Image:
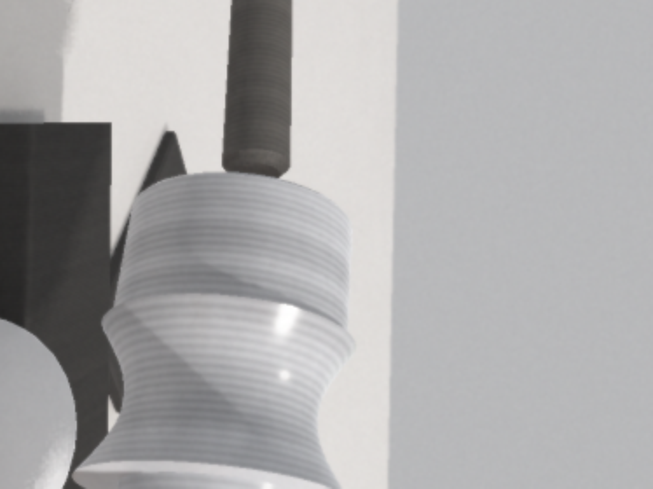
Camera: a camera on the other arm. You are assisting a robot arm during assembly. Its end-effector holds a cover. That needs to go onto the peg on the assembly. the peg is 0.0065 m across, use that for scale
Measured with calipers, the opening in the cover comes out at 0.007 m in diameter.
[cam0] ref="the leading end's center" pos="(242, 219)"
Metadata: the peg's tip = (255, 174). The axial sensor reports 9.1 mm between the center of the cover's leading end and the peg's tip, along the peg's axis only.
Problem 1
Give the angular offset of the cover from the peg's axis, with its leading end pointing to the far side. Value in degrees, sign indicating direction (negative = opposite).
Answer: 0

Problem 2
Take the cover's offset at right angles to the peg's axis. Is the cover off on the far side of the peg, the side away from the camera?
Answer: No

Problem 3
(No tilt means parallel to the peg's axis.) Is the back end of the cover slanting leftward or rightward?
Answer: It slants leftward.

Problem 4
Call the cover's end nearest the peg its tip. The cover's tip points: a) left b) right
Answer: b

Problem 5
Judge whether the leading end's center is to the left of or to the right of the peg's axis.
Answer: left

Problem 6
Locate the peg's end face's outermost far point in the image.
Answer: (255, 184)

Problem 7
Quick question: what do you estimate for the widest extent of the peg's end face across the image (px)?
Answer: 49

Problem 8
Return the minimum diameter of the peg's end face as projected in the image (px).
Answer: 21

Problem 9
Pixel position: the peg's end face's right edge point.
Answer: (280, 174)

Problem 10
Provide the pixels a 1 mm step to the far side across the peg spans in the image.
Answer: 4.6

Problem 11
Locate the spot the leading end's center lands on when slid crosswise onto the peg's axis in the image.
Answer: (252, 270)

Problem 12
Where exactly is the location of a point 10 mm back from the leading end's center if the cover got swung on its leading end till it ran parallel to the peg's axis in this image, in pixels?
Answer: (236, 351)

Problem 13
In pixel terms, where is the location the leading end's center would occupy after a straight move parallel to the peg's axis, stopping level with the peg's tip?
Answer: (246, 115)

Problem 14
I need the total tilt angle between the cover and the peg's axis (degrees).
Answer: 4
